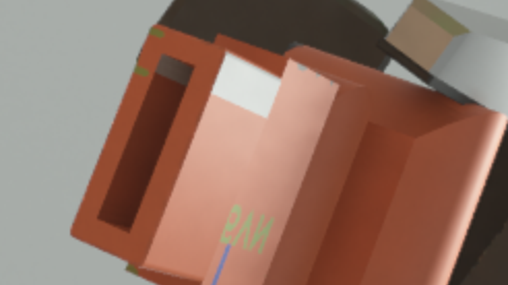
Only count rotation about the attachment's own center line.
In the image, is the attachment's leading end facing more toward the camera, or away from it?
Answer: toward

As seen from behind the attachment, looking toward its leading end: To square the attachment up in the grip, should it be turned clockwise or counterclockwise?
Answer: counterclockwise

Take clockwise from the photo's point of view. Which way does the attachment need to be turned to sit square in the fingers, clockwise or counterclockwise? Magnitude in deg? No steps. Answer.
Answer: clockwise, 17 deg

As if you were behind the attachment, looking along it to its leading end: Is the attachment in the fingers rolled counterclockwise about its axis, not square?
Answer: no
